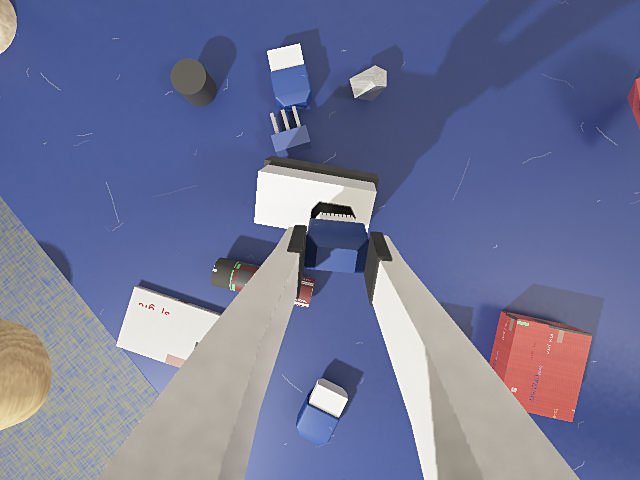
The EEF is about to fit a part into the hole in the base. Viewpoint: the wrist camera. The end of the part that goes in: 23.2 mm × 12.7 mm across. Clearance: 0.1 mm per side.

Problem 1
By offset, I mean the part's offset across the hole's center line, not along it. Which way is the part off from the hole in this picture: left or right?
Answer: right
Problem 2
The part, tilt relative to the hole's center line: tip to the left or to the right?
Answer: Left
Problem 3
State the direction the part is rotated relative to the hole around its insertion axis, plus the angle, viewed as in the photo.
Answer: counterclockwise, 3.8°
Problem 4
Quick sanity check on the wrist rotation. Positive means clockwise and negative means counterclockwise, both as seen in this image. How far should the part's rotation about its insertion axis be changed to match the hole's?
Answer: 3.8°
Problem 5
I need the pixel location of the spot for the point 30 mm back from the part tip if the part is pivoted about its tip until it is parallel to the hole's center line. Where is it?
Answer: [331, 249]
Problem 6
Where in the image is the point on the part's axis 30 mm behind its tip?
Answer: [335, 250]
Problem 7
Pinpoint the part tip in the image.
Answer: [335, 225]
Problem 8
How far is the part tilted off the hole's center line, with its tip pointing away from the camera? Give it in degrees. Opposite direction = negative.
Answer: -0.1
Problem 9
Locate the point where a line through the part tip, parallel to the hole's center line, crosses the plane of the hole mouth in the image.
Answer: [335, 220]
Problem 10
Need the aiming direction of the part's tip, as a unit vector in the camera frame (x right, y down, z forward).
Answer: [0.03, -0.39, 0.92]
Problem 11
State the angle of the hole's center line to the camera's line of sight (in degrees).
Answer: 18.5°
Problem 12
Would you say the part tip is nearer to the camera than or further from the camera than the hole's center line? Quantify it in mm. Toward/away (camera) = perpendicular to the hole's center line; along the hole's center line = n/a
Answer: Further, 2.0 mm
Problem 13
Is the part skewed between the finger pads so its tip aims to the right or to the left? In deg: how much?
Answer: 0.0°
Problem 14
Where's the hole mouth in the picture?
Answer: [332, 216]
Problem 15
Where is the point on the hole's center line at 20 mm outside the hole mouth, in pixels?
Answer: [330, 229]
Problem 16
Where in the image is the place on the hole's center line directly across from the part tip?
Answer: [331, 221]
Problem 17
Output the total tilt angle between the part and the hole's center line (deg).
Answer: 3.5°
